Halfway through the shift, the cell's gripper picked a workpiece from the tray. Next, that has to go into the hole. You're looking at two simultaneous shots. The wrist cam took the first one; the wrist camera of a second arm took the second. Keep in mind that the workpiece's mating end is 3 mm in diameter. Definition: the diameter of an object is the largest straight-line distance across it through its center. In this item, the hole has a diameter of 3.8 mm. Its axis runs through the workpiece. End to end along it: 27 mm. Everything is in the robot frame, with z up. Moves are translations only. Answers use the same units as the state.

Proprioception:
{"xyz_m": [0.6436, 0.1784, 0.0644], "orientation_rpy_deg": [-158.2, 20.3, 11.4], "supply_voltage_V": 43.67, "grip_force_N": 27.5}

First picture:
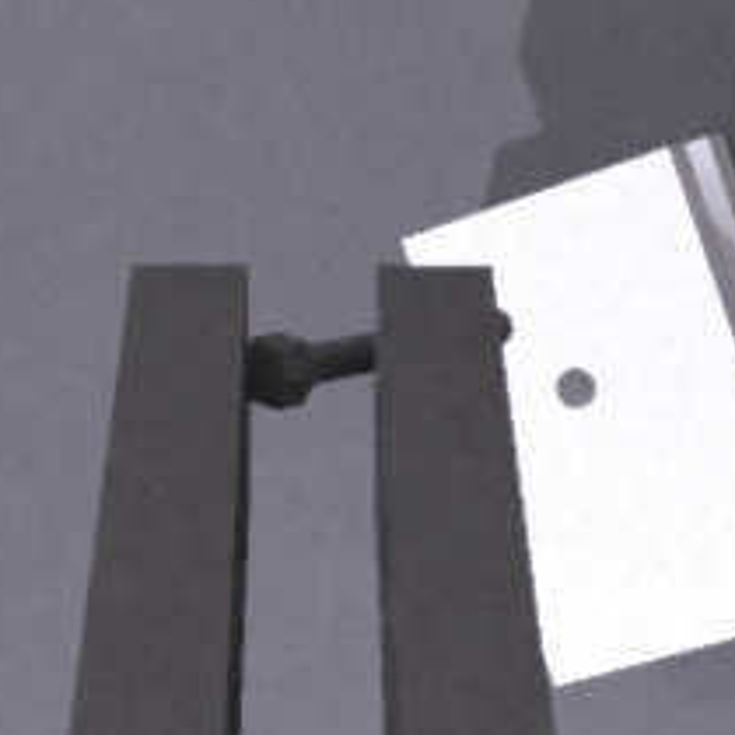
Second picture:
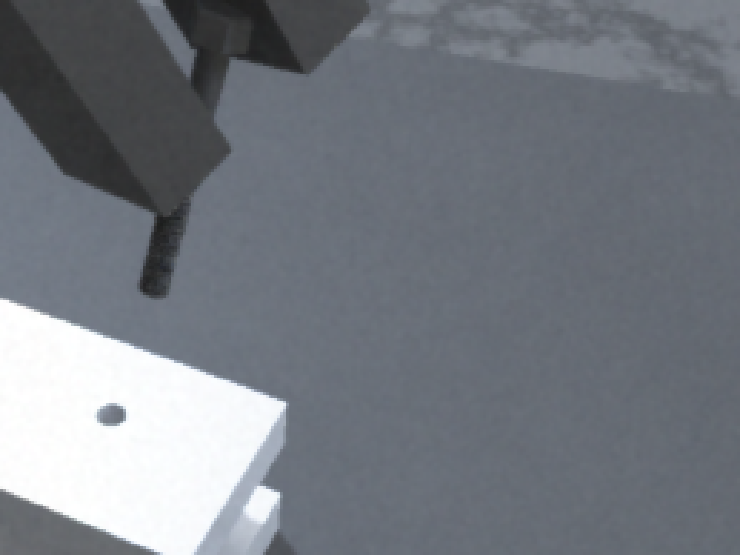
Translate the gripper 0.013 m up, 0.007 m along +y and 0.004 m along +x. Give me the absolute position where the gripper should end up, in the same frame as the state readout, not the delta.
[0.6476, 0.1854, 0.0774]
